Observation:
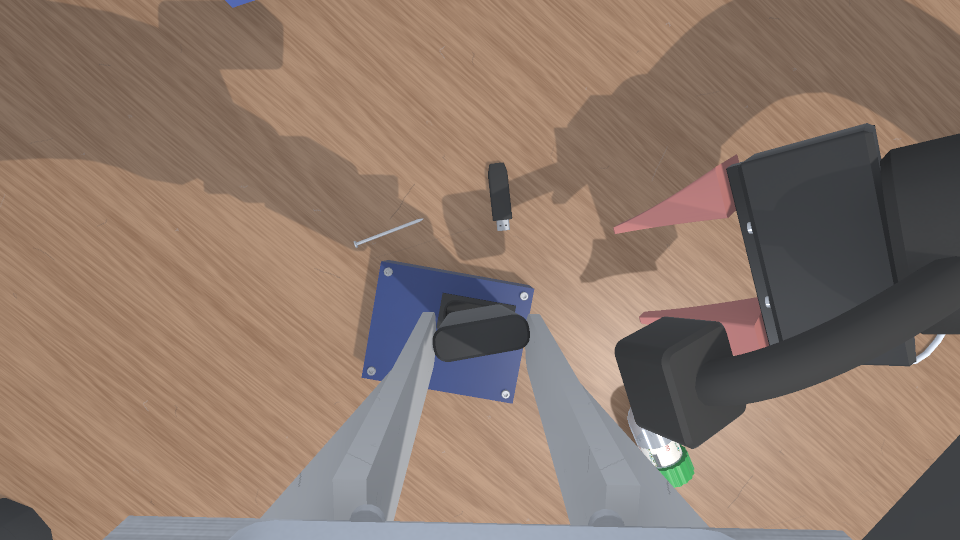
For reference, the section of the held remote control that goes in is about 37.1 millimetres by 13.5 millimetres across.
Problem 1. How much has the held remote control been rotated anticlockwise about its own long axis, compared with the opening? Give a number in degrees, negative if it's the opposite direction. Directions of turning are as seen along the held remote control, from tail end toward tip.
20

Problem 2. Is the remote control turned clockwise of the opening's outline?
No.

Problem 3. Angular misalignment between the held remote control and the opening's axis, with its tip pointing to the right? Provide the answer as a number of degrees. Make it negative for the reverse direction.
0

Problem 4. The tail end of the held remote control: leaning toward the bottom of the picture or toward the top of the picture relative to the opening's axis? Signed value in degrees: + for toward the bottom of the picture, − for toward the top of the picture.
-6

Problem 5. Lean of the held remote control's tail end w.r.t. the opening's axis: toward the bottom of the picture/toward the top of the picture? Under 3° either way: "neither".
Up

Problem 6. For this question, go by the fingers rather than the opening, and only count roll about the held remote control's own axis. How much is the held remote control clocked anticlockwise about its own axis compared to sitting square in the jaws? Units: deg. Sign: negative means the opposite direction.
11
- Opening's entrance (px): (476, 317)
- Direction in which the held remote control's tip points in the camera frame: [-0.02, 0.04, 1.00]
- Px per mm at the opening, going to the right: 1.6
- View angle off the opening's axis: 10°
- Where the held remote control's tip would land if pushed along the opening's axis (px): (476, 317)
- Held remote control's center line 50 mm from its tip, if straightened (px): (477, 338)
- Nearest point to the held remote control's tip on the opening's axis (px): (476, 319)
